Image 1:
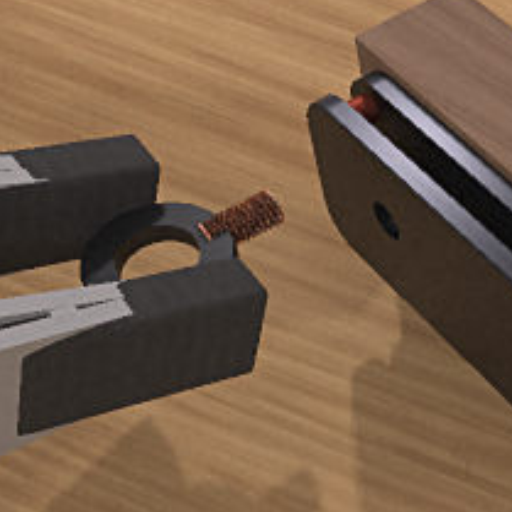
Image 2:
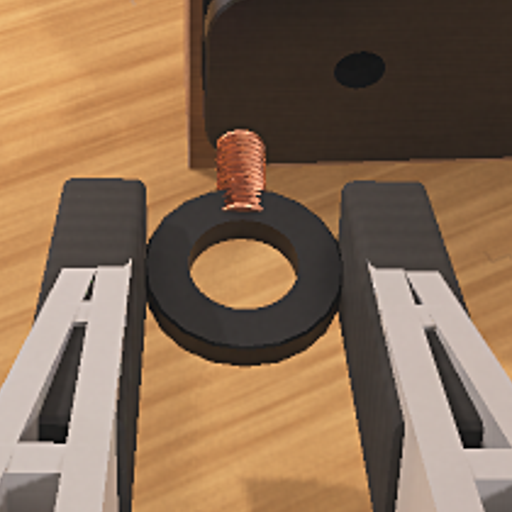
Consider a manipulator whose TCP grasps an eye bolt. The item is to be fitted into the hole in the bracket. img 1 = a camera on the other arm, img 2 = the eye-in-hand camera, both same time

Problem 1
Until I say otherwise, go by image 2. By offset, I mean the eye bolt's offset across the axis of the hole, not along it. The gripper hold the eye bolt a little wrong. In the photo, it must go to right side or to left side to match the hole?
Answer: Right side

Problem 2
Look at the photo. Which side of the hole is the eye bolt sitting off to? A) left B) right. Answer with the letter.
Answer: A

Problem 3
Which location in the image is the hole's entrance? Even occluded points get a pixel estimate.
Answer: (359, 70)

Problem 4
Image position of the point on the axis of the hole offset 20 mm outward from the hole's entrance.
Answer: (382, 192)

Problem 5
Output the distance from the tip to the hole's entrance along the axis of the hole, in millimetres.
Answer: 9.9

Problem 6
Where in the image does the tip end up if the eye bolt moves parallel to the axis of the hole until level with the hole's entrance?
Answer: (235, 87)

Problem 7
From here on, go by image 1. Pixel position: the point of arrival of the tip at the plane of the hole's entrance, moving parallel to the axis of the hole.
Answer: (328, 175)

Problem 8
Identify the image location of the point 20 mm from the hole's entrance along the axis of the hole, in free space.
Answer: (272, 288)

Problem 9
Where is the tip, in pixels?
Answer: (274, 205)

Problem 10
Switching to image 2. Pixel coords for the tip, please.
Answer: (240, 145)

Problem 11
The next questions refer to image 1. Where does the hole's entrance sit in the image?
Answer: (386, 220)

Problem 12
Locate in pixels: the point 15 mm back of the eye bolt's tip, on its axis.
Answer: (185, 251)
